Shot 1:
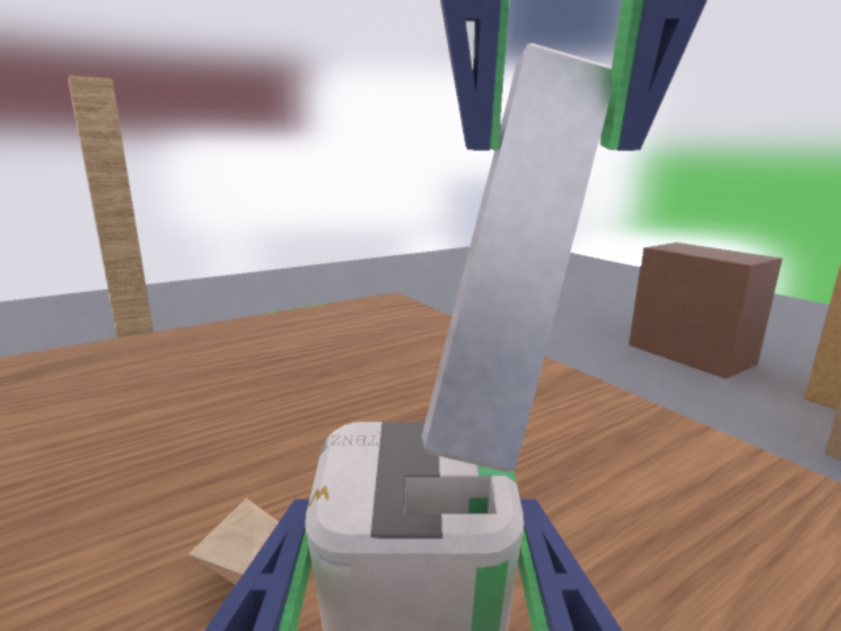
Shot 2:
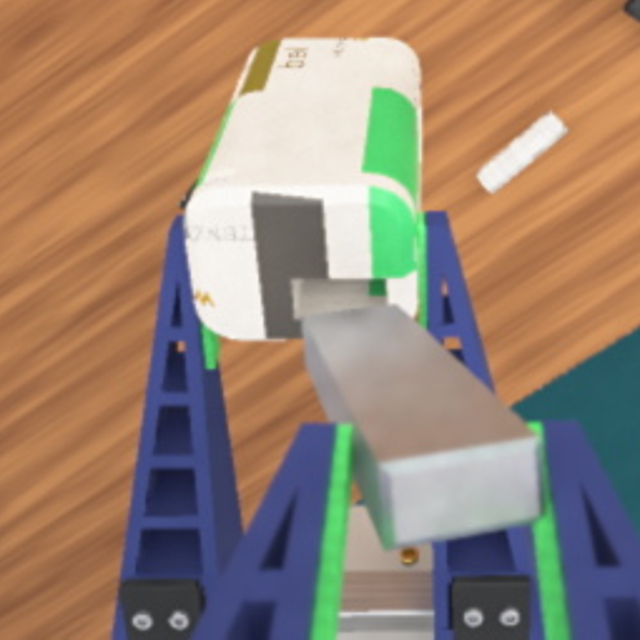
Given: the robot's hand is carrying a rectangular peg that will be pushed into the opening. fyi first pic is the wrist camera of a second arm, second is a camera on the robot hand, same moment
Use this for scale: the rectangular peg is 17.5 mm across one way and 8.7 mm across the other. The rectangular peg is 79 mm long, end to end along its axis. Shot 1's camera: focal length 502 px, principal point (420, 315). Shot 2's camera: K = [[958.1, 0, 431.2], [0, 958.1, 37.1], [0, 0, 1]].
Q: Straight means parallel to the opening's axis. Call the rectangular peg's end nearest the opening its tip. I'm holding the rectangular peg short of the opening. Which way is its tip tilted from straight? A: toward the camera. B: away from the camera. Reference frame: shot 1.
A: A
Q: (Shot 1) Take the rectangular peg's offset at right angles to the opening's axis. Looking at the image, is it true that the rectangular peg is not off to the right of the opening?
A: No
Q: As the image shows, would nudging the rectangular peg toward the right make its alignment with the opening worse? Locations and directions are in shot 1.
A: Yes
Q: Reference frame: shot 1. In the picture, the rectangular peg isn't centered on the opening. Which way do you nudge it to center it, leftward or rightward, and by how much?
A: Leftward, 2.8 mm
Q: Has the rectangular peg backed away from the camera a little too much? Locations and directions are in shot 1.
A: Yes
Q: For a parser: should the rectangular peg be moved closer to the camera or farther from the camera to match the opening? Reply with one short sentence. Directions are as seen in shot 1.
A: It should be moved closer to the camera.
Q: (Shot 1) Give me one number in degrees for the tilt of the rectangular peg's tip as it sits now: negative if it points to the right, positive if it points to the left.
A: +11°
